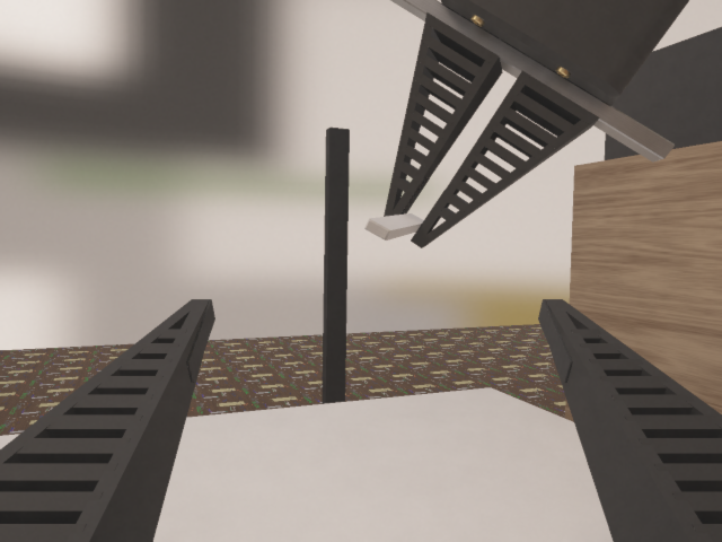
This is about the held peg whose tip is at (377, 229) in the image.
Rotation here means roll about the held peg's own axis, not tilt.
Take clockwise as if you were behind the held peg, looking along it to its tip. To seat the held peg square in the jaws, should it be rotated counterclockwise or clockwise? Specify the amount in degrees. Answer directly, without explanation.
6° counterclockwise
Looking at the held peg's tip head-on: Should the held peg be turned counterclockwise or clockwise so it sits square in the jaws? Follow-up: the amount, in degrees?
6° clockwise
